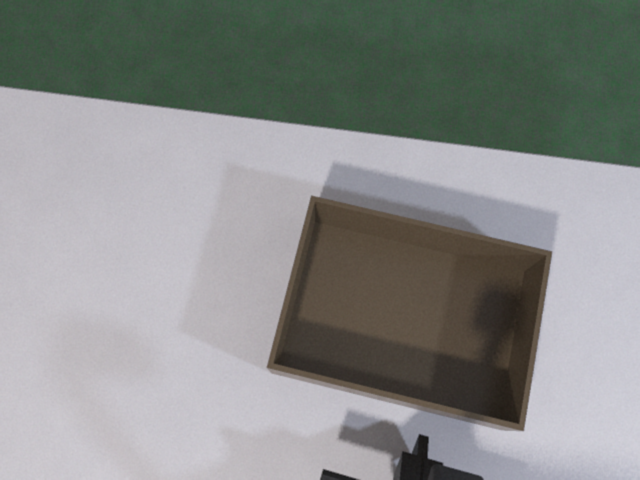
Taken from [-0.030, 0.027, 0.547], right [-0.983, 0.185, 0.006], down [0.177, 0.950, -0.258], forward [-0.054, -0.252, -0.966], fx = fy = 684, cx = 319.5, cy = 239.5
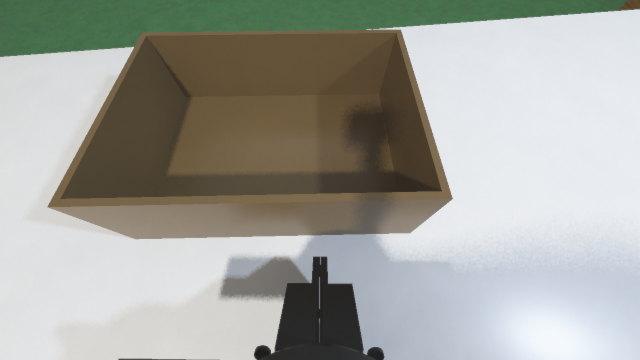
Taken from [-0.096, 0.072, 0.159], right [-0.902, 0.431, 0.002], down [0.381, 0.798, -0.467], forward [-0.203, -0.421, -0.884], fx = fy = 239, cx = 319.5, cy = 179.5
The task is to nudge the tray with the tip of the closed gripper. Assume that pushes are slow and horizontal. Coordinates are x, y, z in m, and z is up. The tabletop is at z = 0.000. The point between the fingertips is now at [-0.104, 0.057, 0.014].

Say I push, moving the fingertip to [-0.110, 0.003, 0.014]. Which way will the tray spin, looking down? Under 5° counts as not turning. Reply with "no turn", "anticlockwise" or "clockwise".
no turn

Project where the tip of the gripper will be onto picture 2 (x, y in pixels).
[293, 190]

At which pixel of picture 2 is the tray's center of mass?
[275, 138]
